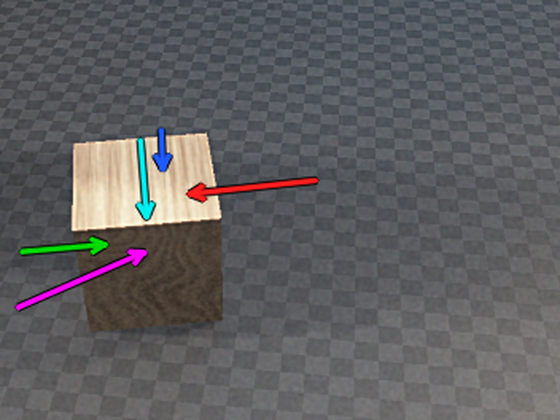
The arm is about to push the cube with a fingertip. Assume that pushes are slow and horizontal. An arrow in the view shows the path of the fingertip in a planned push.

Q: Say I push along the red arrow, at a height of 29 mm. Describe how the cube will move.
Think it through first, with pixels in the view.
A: The push goes from (315, 180) to (190, 193).
In the view, it goes mostly left.
The center of mass is at (148, 232). Projected to the push's height, it's at (147, 225).
The push's line passes above the center of mass.
Pushing left, above the center of mass, turns it counterclockwise.
Answer: It slides, and turns counterclockwise by about 10° (seen from above).
